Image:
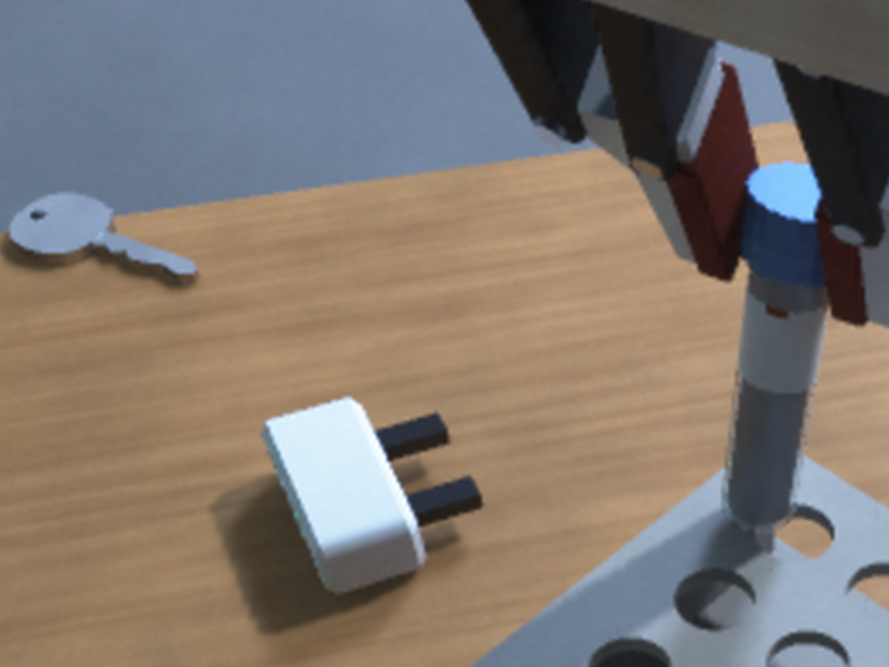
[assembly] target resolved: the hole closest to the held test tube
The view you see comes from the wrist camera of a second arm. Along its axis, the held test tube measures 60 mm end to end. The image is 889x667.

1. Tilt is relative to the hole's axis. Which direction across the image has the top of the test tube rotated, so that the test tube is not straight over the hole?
Right
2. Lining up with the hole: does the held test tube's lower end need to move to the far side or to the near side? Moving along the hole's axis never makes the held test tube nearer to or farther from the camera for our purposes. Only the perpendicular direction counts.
Near side
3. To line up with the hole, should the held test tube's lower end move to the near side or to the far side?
Near side
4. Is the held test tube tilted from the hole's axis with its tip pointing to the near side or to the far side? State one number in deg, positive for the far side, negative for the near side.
-7
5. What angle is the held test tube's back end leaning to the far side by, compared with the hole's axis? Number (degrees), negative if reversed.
7
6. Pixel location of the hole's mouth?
[794, 532]
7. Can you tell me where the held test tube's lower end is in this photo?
[756, 510]
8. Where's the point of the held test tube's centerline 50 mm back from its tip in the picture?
[793, 256]
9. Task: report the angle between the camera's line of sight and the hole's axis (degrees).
45°
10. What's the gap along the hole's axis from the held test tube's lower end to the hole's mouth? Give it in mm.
2.7 mm
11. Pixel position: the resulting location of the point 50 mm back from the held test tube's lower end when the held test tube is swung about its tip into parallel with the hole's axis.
[759, 275]
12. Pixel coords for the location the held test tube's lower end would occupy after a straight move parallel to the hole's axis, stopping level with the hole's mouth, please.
[756, 520]
